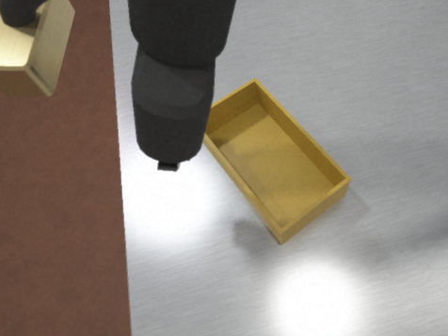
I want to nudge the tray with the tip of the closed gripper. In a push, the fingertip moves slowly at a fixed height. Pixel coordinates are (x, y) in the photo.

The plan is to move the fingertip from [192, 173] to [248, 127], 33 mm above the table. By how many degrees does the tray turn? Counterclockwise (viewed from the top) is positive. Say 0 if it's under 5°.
-33
